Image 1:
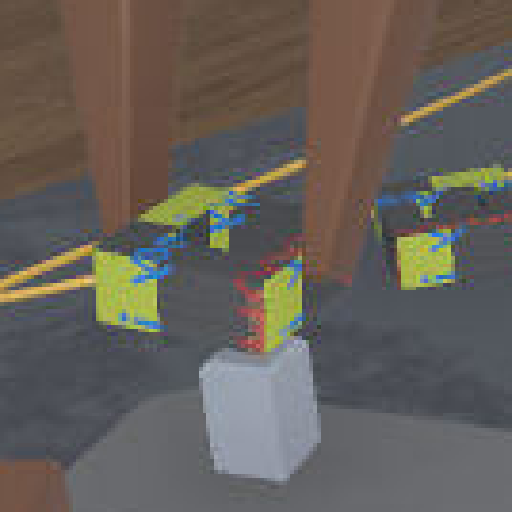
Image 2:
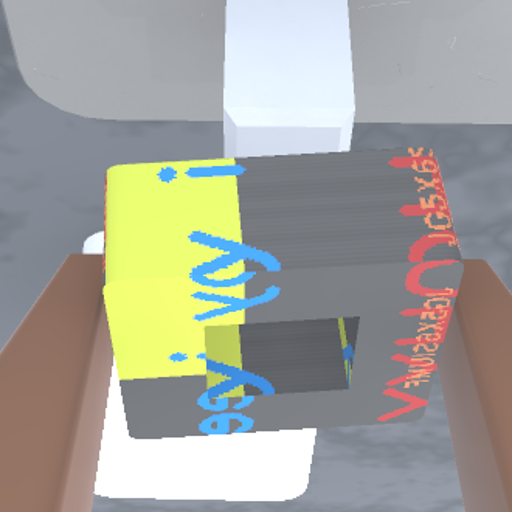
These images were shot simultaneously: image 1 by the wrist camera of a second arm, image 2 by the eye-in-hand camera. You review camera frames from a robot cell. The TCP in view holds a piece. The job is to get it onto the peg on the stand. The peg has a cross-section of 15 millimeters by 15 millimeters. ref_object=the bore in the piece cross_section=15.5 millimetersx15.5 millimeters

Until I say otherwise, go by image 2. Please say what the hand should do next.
Swing the piece's tail end 5° to the left and 3° away from the viewer, pivoting on its leading end. Shift the piece 0.0023 m to the right and 0.0024 m toward the viewer. Then push it straight on.
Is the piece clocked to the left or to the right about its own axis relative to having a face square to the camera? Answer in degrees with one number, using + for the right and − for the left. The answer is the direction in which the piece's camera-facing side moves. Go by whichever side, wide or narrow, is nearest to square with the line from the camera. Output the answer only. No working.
5
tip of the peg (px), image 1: [252, 348]
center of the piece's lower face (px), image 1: [227, 300]
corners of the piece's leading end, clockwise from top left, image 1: [92, 320], [194, 250], [353, 281], [265, 357]
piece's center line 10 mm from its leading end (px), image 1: [225, 249]
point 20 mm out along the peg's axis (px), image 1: [238, 250]
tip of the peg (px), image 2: [287, 156]
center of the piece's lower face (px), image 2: [268, 248]
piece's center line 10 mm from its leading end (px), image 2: [276, 327]
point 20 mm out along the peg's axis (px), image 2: [290, 311]
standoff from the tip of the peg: 0.0109 m
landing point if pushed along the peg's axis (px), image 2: [267, 168]
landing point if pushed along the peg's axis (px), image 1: [235, 353]
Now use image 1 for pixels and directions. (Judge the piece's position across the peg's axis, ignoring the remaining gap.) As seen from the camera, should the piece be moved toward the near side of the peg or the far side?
far
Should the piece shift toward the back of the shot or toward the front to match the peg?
Toward the back
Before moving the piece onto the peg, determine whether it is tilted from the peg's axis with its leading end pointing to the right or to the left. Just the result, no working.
left
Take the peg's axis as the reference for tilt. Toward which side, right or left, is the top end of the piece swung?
right
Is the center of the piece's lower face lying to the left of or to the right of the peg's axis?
left
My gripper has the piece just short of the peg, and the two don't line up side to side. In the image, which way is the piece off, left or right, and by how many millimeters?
Left, 3.2 mm
